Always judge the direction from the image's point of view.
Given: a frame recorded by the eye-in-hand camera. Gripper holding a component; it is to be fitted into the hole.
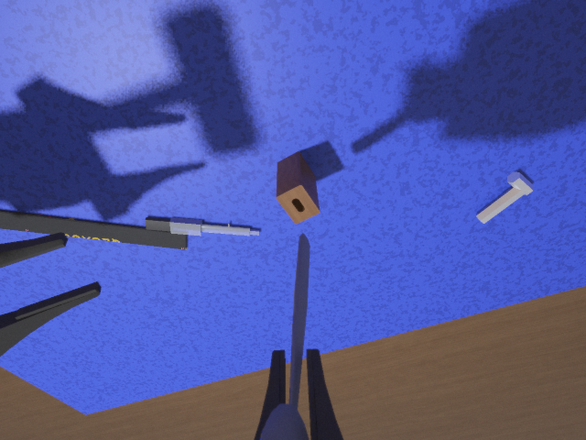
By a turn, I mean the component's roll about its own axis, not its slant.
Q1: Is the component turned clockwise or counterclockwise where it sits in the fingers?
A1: counterclockwise
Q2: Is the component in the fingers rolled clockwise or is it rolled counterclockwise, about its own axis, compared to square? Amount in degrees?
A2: counterclockwise, 29 degrees
